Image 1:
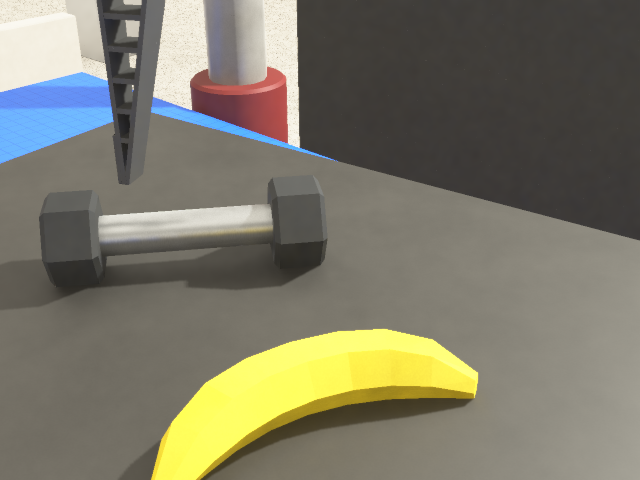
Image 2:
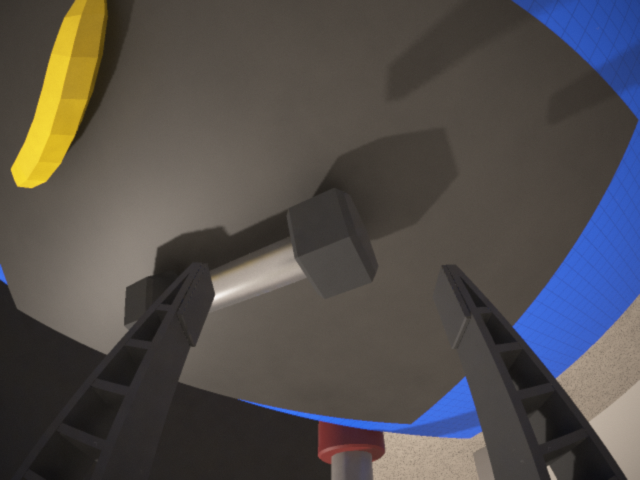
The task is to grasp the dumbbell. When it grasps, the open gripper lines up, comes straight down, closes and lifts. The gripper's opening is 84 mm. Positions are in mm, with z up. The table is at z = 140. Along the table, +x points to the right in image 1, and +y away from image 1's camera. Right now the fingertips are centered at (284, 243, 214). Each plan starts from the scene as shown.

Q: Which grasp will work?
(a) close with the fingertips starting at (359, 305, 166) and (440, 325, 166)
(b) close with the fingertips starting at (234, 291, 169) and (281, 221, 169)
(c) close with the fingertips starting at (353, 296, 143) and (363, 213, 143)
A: (c)

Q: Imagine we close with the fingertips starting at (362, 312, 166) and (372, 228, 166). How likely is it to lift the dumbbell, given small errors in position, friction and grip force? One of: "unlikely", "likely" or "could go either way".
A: could go either way

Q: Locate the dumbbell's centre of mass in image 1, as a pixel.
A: (187, 229)

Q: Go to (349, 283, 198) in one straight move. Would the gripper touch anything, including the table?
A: No
